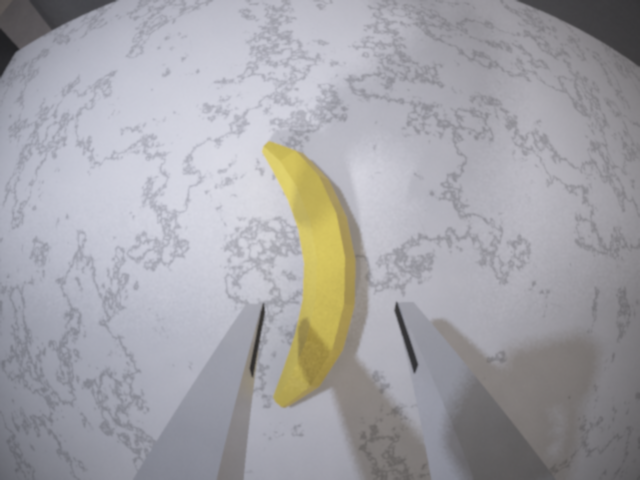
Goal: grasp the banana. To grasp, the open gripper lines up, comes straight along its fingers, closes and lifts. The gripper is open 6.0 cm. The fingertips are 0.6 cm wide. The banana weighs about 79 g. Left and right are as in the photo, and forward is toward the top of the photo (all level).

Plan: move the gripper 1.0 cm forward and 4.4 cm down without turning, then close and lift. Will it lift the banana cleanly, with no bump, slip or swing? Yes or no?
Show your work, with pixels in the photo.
Open fingertips: [277, 290] and [375, 289]
Their height above the table: 0.6 cm
Way in: clear.
The fingers overlap it by 2.8 cm from their tips.
Width at the pads: 3.0 cm
Once gripped, the pads press on it about 10° from head-on.
Weight: about 79 g
Center of mass: [314, 263]
The pads can hold that.
Answer: Yes
